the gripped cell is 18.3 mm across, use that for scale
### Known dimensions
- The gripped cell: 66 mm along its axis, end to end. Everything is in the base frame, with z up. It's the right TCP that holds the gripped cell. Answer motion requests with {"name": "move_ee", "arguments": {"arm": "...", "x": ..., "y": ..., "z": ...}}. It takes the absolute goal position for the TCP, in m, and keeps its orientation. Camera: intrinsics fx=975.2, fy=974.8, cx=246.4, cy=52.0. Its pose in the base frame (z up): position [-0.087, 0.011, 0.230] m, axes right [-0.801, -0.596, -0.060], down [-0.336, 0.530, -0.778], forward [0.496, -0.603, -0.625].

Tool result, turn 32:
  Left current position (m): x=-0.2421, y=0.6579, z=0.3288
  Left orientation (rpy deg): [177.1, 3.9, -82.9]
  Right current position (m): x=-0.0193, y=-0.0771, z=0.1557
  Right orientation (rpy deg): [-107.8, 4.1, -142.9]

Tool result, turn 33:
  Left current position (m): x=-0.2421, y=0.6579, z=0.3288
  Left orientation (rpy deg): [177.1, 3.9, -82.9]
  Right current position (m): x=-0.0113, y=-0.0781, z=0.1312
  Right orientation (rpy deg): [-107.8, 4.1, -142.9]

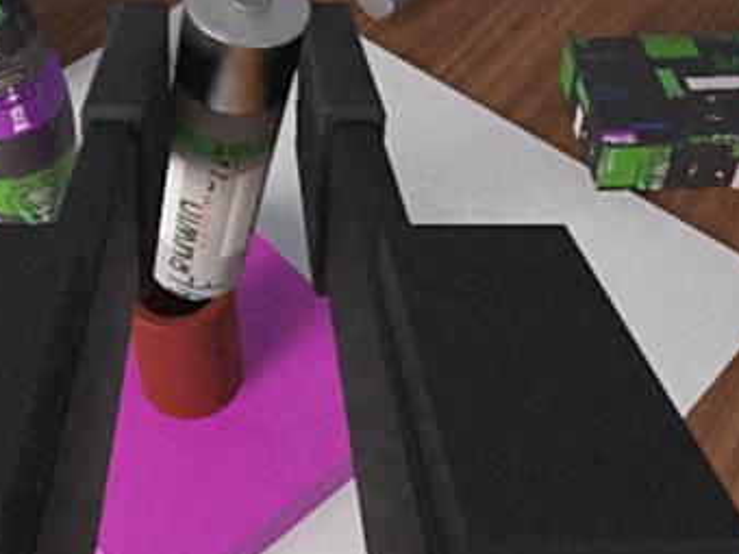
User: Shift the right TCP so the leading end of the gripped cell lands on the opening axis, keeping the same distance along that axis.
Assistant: {"name": "move_ee", "arguments": {"arm": "right", "x": 0.0092, "y": -0.0912, "z": 0.1312}}

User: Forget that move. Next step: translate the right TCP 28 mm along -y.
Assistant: {"name": "move_ee", "arguments": {"arm": "right", "x": -0.0113, "y": -0.1061, "z": 0.1312}}

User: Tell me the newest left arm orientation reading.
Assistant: [177.1, 3.9, -82.9]

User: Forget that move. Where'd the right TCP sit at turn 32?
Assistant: x=-0.0193, y=-0.0771, z=0.1557
